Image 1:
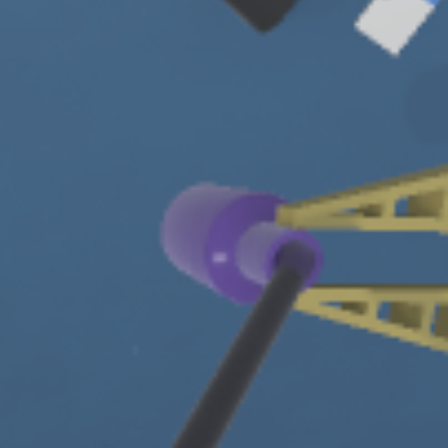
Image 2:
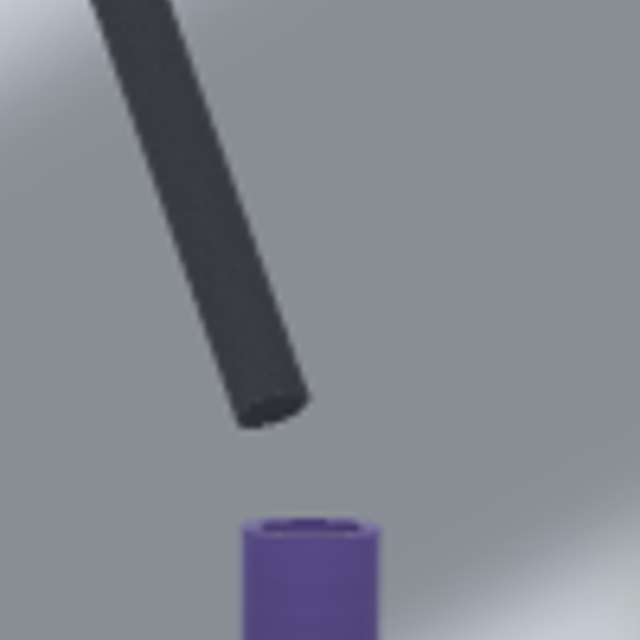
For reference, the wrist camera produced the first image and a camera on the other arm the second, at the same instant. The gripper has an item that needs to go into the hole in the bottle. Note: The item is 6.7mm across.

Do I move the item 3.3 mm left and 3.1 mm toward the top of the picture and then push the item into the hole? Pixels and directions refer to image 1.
No. That move goes the wrong way. Tilt the item's rear end 24 degrees right and 18 degrees toward the top of the picture, pivoting on its tip. Shift the item 3.3 mm right and 3.1 mm toward the top of the picture. Then push it straight in.
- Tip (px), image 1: (286, 284)
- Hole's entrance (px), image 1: (293, 263)
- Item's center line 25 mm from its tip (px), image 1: (253, 342)
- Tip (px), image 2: (273, 410)
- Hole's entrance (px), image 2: (311, 526)
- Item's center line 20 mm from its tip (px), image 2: (198, 195)
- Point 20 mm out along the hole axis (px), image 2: (312, 275)
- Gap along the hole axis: 9.2 mm
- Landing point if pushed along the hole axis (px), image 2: (273, 521)
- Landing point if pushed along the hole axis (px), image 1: (275, 279)
